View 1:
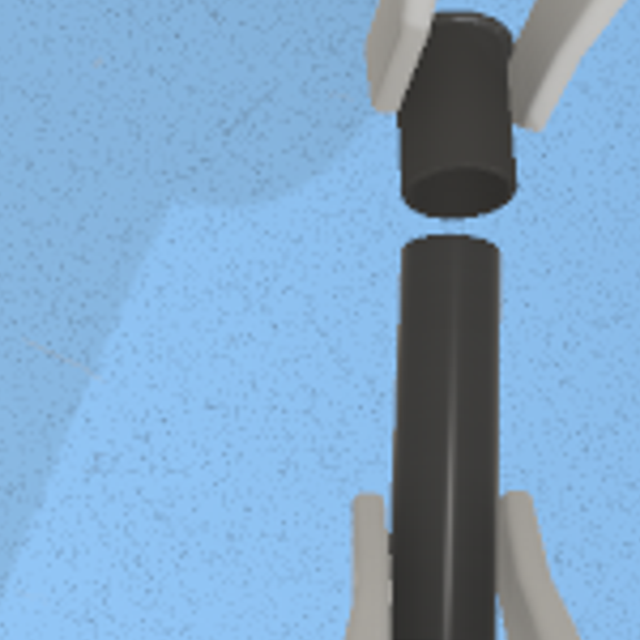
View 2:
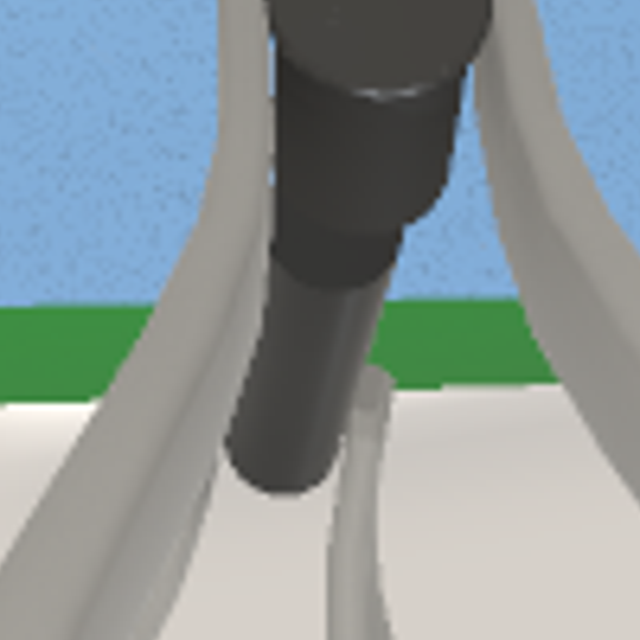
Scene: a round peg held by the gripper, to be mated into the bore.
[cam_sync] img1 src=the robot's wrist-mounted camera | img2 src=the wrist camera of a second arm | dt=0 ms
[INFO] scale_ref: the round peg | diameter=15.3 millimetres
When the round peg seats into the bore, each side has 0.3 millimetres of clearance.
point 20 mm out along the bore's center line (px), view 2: (351, 256)
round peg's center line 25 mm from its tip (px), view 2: (308, 324)
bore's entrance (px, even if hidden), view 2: (361, 157)
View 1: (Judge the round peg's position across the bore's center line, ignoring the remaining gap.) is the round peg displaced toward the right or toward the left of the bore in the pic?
toward the left
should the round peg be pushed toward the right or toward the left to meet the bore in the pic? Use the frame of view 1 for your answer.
toward the right
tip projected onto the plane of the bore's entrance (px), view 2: (336, 166)
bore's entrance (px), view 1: (459, 194)
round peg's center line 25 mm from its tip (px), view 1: (446, 410)
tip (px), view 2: (332, 224)
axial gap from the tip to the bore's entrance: 11.3 mm
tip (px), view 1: (450, 253)
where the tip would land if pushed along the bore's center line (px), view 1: (446, 189)
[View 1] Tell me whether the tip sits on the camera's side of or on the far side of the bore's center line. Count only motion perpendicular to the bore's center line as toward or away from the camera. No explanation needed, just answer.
camera's side
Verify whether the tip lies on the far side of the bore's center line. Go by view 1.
no
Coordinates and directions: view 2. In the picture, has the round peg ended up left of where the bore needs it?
Yes
